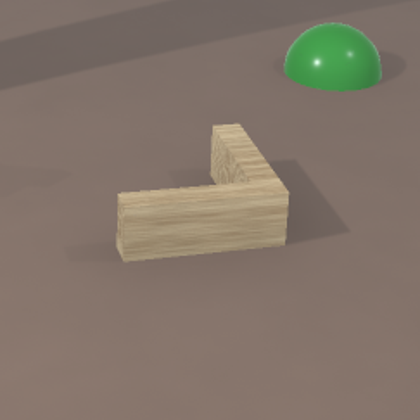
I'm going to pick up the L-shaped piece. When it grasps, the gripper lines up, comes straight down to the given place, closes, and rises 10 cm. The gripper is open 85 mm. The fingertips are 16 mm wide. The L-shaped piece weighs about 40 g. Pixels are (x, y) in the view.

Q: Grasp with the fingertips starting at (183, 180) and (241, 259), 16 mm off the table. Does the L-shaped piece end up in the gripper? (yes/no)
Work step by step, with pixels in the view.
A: Way in: clear.
The fingers overlap it by 14 mm from their tips.
Width at the pads: 15 mm
Once gripped, the pads press on it head-on.
Weight: about 40 g
Center of mass: (222, 199), 22 mm horizontally from the middle of where it's gripped
The pads can hold that.
Answer: yes
